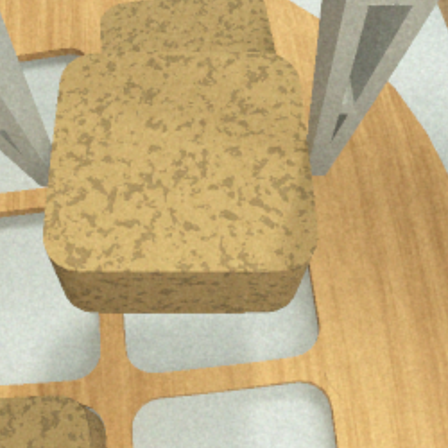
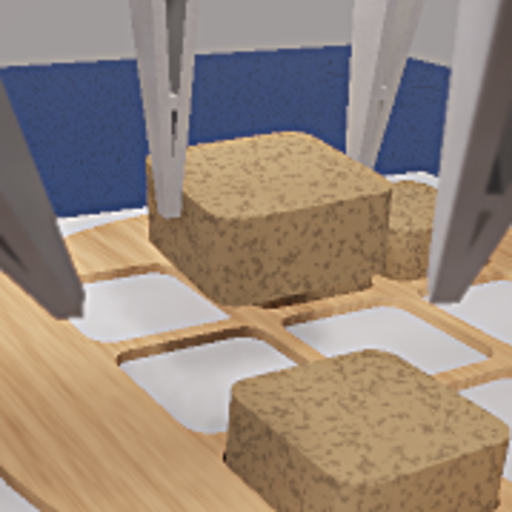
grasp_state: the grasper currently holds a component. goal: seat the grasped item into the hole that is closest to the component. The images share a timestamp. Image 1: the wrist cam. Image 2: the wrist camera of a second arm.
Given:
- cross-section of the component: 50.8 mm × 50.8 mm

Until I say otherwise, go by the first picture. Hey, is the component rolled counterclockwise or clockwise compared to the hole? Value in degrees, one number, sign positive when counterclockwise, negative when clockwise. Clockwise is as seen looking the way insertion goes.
-5

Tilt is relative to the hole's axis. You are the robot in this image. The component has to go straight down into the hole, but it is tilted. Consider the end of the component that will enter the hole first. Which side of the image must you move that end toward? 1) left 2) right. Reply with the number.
2

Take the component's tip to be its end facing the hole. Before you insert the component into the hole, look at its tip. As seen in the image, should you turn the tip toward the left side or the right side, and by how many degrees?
The right side, 5 degrees

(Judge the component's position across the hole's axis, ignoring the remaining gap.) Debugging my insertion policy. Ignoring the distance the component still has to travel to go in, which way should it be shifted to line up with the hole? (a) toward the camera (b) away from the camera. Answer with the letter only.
a

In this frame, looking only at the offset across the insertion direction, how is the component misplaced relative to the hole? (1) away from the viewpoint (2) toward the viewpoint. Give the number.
1
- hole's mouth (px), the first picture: (214, 272)
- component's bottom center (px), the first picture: (180, 206)
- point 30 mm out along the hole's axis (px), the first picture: (210, 229)
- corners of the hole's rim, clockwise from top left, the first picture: (114, 198), (293, 176), (324, 352), (126, 375)
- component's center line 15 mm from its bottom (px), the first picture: (180, 171)
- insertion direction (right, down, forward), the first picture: [0.09, 0.44, 0.89]
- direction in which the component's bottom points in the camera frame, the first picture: [0.01, 0.49, 0.87]
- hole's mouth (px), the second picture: (229, 374)
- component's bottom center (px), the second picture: (263, 251)
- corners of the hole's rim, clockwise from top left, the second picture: (105, 354), (254, 323), (358, 394), (197, 438)
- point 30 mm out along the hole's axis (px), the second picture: (236, 276)
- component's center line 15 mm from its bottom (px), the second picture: (265, 199)
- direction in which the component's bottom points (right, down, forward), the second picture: [-0.02, 0.87, 0.49]
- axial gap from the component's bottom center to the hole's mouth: 0.038 m
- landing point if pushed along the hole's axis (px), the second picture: (253, 374)
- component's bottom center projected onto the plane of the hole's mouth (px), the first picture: (190, 263)
